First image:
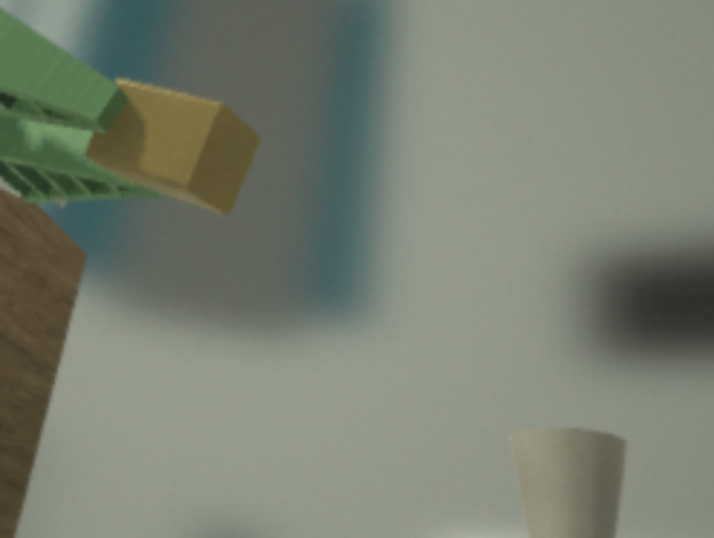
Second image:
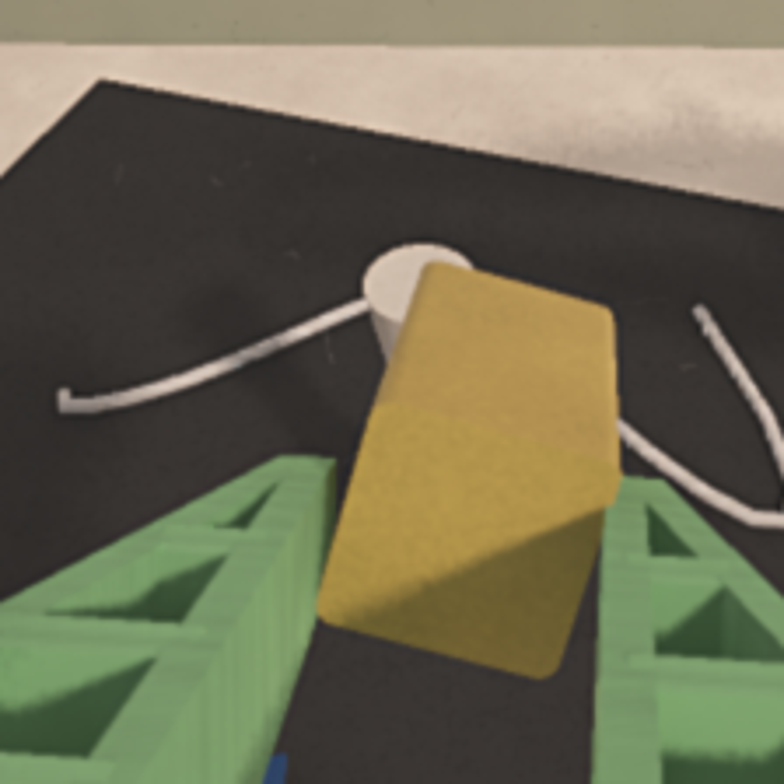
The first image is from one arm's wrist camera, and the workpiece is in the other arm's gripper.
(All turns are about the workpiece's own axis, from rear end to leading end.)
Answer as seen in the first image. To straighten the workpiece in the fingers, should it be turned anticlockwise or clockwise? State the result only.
Clockwise

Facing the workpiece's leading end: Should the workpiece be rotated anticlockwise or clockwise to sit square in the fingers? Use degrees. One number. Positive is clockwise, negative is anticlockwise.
14

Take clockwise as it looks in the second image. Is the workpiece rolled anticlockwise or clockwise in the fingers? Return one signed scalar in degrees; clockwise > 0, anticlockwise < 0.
14

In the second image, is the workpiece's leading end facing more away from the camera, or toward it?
Away
